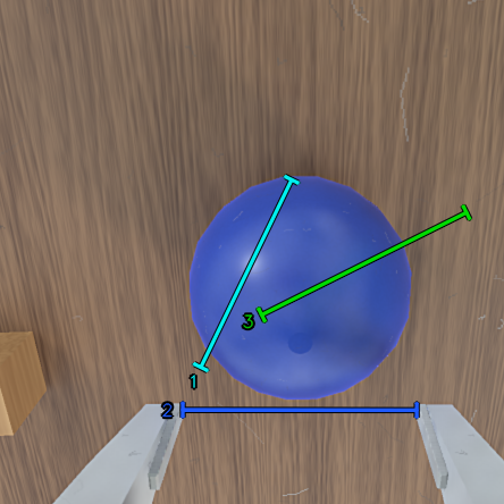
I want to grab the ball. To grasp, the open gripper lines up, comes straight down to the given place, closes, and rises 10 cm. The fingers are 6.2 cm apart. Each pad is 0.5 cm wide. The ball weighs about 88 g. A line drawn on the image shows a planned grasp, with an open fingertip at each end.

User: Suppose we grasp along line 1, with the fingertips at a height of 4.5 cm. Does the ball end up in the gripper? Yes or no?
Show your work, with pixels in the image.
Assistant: Open fingertips: (200, 367) and (291, 179)
Way in: clear.
The fingers overlap it by 1.6 cm from their tips.
They meet a corner or a slope.
That's too steep for friction to hold.
Answer: No
